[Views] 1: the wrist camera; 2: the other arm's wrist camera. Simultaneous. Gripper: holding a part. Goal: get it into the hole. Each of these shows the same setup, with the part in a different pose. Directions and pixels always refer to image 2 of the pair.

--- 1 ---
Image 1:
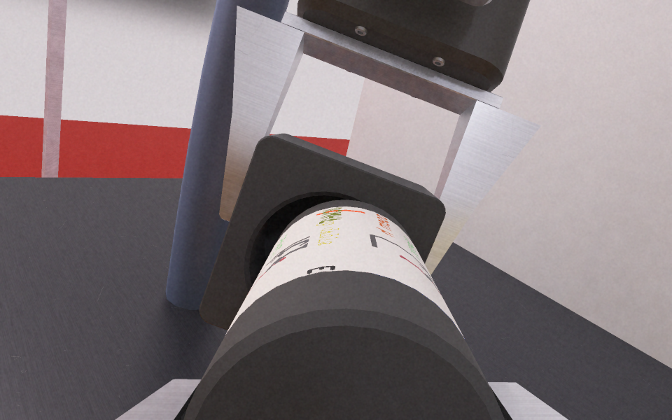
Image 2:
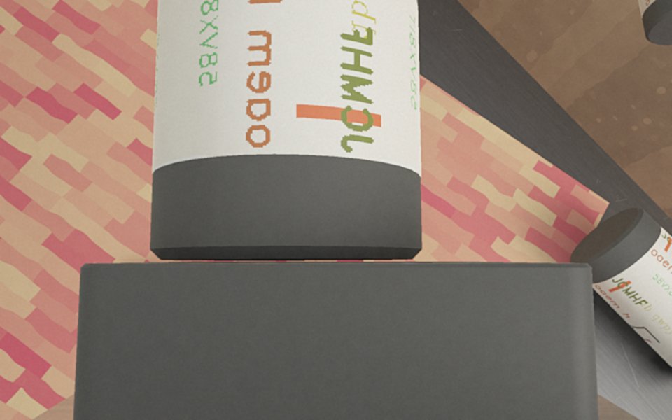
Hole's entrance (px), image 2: (325, 262)
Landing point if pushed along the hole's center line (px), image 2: (289, 262)

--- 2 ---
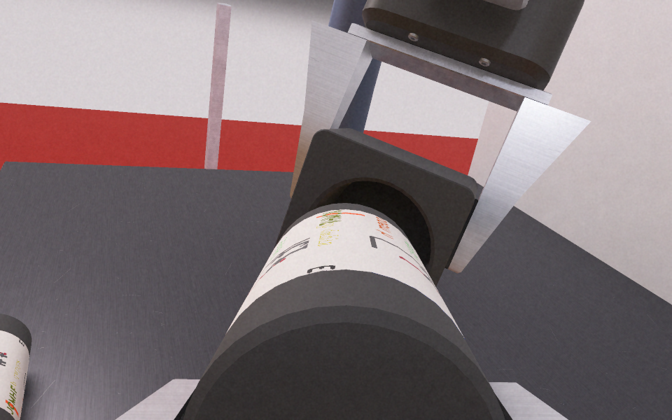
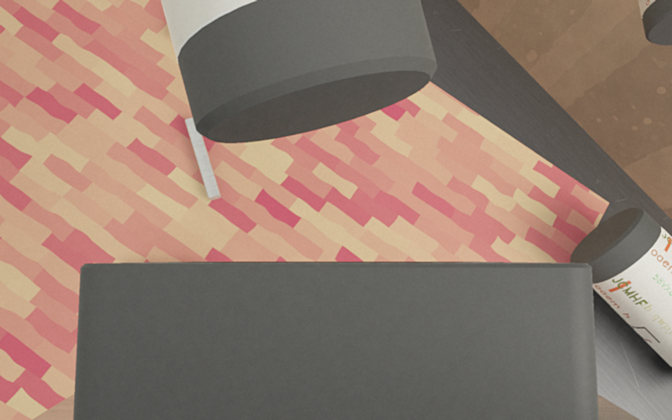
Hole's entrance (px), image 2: (325, 262)
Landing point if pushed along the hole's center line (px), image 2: (319, 261)

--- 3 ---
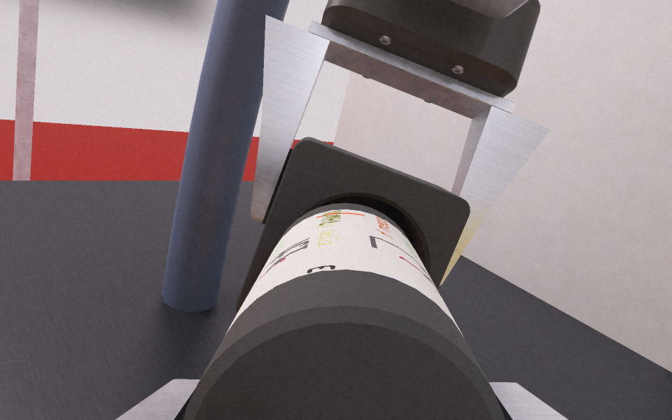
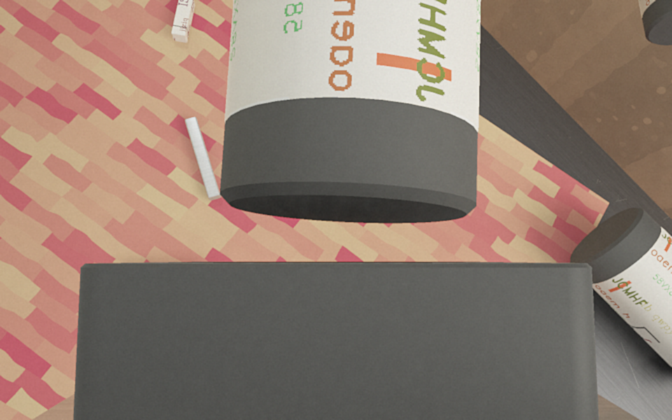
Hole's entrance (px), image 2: (325, 262)
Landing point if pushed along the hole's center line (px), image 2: (347, 261)

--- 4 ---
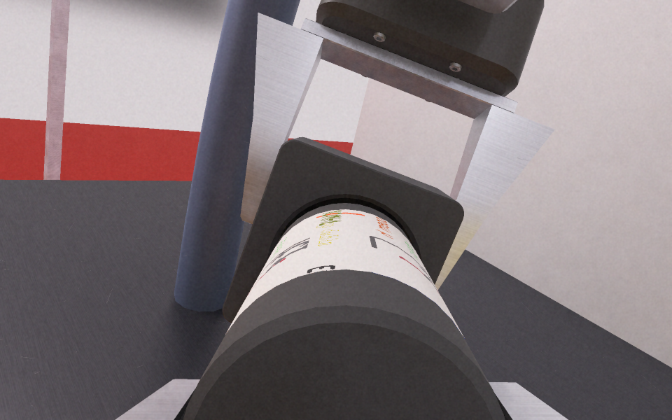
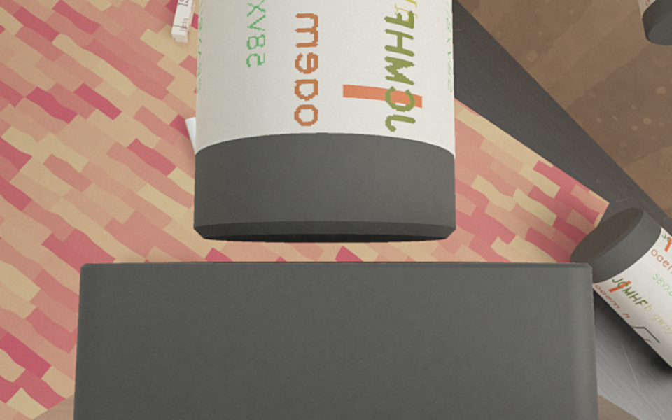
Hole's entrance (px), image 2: (325, 262)
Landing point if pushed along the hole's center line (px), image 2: (325, 262)
